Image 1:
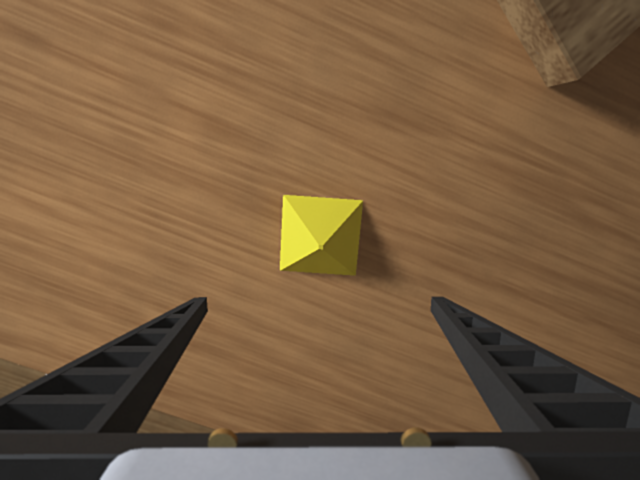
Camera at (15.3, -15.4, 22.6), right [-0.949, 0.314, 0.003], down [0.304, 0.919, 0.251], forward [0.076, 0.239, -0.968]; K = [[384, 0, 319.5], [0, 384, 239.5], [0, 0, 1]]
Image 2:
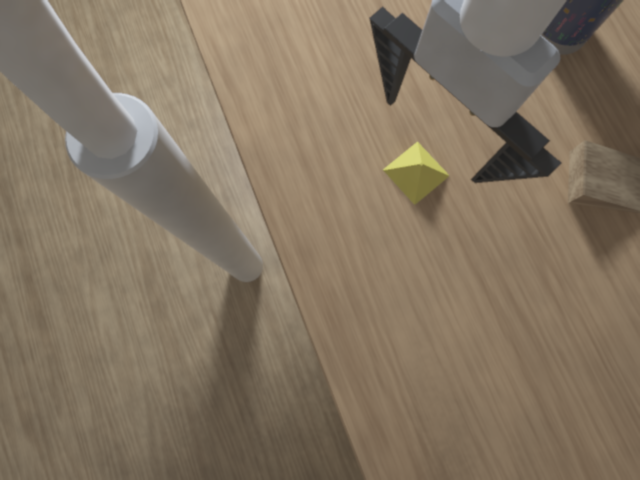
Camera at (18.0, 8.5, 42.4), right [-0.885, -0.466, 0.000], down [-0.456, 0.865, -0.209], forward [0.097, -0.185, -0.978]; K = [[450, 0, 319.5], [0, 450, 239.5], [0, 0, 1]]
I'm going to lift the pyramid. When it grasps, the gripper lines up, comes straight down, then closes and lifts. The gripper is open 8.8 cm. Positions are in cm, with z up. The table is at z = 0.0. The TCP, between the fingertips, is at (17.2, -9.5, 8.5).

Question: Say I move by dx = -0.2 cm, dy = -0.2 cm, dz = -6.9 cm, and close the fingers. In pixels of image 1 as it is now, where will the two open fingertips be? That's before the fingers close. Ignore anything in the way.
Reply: (244, 248) and (399, 248)

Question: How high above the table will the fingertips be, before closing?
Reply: 1.6 cm

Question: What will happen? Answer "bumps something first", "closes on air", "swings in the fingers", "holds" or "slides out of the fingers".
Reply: slides out of the fingers

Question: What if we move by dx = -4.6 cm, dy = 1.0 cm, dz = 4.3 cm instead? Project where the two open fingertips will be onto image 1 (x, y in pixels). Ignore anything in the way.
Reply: (328, 351) and (638, 350)

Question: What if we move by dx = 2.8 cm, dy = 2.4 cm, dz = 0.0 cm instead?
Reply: (167, 375) and (379, 375)
